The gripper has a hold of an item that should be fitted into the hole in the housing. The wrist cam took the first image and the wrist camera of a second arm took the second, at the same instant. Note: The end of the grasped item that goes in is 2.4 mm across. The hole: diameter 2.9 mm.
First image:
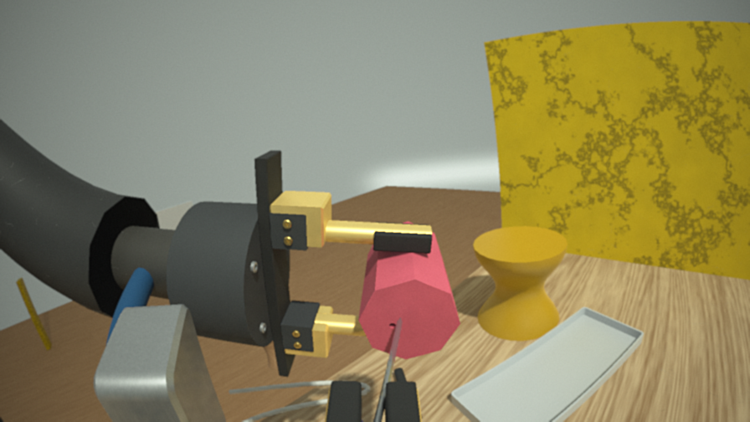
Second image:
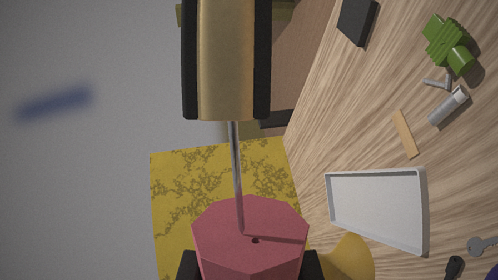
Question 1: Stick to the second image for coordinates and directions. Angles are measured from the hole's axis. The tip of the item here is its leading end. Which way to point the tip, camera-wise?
Toward the camera.

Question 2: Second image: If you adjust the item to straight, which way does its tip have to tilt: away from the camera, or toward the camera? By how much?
Toward the camera, 8 degrees

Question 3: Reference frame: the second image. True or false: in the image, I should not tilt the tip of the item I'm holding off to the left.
False

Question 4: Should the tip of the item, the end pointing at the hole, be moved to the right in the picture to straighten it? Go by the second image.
No

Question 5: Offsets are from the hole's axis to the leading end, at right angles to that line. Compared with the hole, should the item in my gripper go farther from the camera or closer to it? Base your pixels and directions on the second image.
It should go closer to the camera.

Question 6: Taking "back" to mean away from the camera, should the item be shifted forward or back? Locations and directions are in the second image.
forward

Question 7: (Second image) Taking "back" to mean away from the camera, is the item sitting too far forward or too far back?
too far back

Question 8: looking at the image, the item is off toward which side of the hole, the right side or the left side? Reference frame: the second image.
the left side
